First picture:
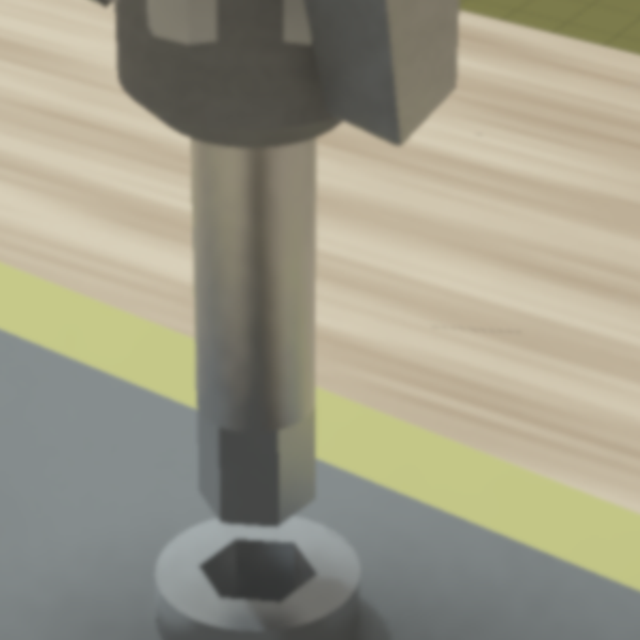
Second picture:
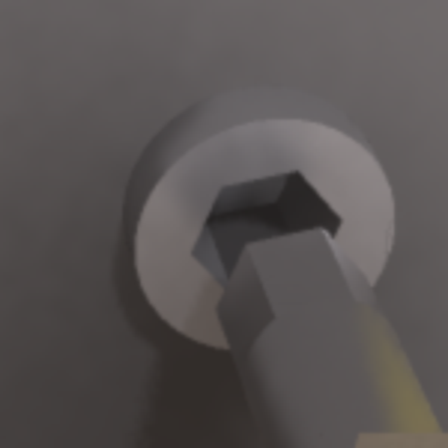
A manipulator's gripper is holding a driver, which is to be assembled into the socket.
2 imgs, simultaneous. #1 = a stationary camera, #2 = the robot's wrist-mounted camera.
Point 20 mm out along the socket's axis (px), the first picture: [256, 370]
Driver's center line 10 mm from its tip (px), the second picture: [322, 368]
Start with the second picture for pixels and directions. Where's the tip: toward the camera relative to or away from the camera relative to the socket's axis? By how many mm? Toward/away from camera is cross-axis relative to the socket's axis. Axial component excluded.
Toward, 0.1 mm
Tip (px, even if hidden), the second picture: [289, 288]
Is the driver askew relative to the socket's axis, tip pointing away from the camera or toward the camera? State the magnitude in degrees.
Away, 0.1°
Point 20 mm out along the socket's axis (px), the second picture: [332, 395]
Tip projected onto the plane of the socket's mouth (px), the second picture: [267, 235]
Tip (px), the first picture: [257, 501]
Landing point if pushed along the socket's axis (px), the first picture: [257, 569]
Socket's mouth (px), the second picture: [267, 236]
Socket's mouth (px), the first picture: [258, 569]
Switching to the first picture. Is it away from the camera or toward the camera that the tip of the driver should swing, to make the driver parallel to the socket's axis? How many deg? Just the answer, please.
Away, 0.1°
